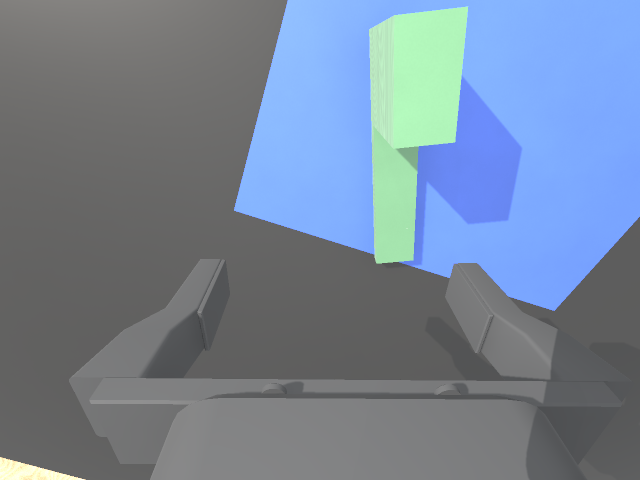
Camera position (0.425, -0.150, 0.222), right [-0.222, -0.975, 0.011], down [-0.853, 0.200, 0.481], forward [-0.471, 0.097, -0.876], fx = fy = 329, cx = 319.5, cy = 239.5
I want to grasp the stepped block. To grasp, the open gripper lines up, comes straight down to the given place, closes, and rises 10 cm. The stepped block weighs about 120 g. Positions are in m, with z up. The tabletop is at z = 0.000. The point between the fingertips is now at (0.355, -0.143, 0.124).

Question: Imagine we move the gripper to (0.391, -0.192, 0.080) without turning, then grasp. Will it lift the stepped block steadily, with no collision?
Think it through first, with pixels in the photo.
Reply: Open fingertips: (335, 122) and (528, 127)
Their height above the table: 0.080 m
Way in: clear.
Between the pads: nothing. They close 0.011 m short of it.
Answer: No
